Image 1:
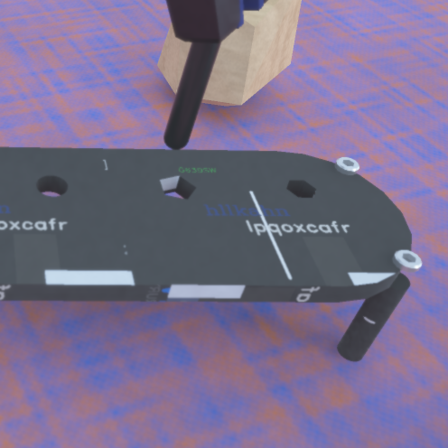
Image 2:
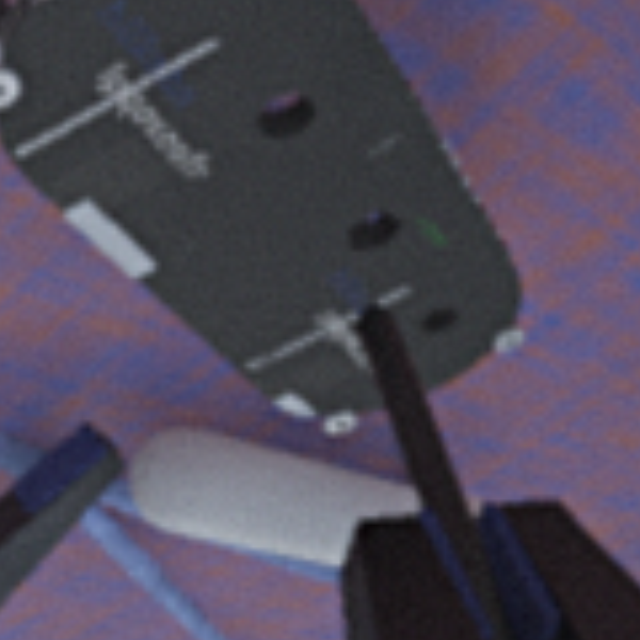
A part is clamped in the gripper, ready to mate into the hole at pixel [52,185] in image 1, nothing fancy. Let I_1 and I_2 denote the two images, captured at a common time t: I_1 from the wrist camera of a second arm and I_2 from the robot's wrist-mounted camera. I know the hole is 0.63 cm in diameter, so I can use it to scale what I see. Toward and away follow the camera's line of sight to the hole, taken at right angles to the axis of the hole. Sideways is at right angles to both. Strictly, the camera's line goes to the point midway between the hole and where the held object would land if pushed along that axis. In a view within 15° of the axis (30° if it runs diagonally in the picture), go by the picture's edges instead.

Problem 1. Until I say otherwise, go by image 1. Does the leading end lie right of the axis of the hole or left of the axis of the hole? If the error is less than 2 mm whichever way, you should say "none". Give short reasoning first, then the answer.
Leading end at (173, 147), hole at (52, 185)
Gap along the axis ≈ 11.9 mm
Pushed straight in, it lands at (160, 196)
Its miss has a component of 108.1 px right
Scale that way ≈ 5.23 px/mm
Offset = 108.1 / 5.23 = 20.7 mm
Answer: Right
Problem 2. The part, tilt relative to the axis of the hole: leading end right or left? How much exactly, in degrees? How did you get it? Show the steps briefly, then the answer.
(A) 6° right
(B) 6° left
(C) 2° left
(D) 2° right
Leading end at (173, 147)
10 mm back along its center line: (188, 100)
If it were straight, that would be at (185, 101)
The difference has a component of 2.6 px right
At about 5.96 px/mm, that's 2.6 / 5.96 = 0.4 mm
Its rear end leans asin(0.4 / 10) = 2° that way, so its leading end points left
Answer: C
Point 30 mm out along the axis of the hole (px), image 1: (69, 48)
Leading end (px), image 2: (369, 309)
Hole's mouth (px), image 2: (286, 116)
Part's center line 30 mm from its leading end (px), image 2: (462, 555)
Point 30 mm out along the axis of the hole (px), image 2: (370, 358)
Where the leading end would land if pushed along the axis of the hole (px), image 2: (340, 226)
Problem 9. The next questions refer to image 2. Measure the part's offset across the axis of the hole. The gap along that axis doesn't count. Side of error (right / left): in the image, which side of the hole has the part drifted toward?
Right
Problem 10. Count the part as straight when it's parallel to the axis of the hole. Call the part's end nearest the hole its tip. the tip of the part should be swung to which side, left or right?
right
